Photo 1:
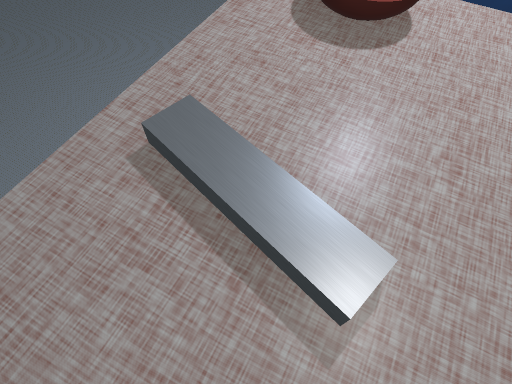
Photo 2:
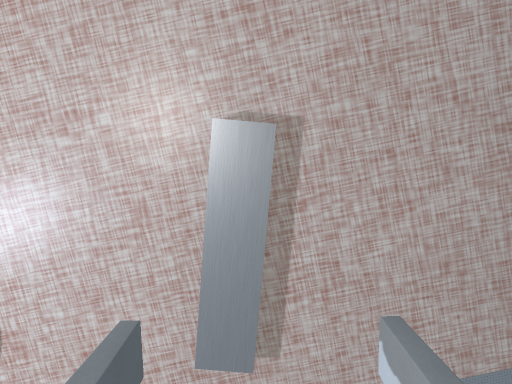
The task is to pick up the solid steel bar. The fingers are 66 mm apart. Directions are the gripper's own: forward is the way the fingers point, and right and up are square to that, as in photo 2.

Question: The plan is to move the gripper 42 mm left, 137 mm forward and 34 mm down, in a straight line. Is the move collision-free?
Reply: Yes

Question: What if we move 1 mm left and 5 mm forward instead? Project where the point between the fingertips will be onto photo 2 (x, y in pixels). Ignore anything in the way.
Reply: (256, 338)

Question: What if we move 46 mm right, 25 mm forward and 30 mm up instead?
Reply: (394, 219)

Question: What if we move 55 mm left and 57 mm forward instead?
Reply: (132, 277)
